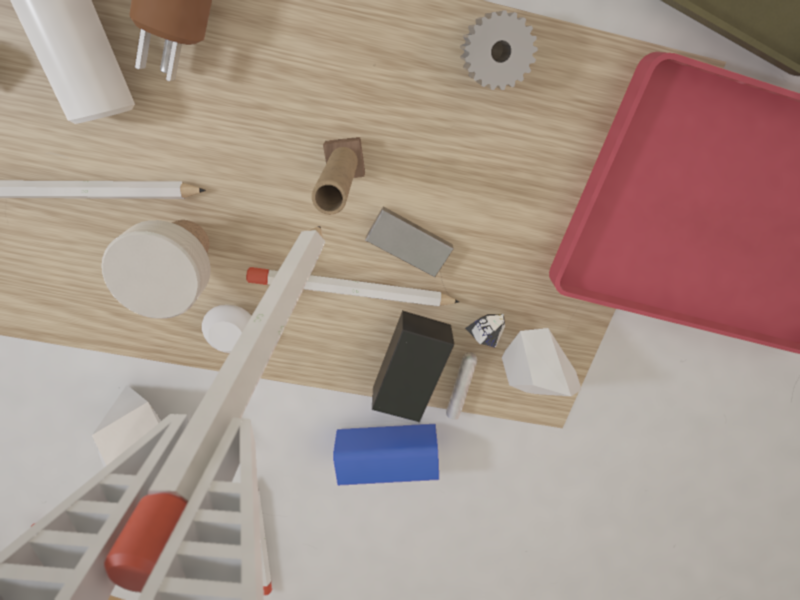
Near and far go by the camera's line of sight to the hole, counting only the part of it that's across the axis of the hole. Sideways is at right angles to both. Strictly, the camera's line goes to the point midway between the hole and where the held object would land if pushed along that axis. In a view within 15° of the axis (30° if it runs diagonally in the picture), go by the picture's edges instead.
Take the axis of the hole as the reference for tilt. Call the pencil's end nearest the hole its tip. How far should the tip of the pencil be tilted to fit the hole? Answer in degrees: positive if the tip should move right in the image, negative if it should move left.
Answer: -3°
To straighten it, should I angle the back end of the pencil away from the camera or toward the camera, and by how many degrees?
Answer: Toward the camera, 7 degrees
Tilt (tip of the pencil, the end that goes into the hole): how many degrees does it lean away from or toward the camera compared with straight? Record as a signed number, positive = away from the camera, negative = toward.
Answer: -7°
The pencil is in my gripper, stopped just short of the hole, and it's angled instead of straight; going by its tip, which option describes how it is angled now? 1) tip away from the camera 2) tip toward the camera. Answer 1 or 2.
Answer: 2
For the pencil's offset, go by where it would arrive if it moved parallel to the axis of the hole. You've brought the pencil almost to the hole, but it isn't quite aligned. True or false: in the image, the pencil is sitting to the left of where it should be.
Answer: False
